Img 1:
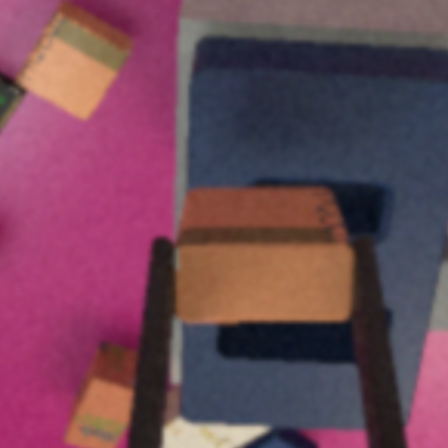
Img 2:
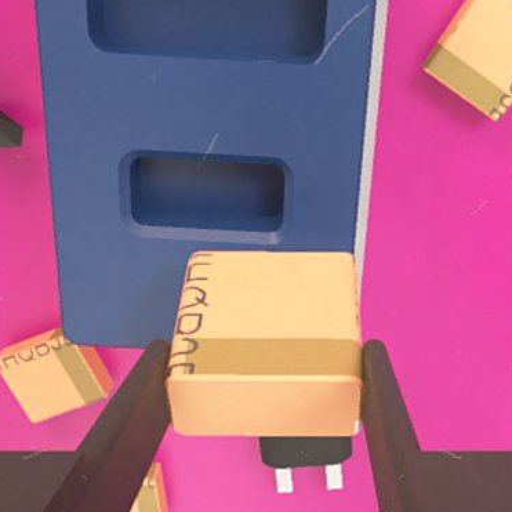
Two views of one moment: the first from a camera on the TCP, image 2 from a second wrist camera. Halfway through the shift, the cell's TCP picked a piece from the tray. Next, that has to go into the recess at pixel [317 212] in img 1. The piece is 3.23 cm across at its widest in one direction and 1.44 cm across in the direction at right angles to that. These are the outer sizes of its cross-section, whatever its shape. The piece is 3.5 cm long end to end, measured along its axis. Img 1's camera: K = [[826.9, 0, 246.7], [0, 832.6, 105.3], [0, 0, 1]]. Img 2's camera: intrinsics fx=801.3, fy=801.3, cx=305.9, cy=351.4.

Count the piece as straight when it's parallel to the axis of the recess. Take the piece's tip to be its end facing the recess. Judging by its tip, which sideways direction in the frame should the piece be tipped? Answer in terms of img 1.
Right

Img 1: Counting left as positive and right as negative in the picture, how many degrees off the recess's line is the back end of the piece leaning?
-2°

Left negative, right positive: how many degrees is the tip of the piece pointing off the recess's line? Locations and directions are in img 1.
-2°

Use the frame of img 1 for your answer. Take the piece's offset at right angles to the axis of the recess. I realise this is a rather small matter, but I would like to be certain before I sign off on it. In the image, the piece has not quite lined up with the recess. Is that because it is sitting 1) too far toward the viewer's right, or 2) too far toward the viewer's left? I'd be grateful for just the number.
2

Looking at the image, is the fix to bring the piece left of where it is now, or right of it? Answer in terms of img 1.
The fix is to bring it right.

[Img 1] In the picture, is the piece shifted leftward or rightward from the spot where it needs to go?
It's shifted leftward.

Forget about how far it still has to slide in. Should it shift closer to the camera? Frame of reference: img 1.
No

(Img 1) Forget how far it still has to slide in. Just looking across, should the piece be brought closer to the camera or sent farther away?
farther away

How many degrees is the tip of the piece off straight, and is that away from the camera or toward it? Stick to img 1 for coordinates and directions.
16°, away from the camera

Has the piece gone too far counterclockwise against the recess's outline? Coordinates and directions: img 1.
Yes
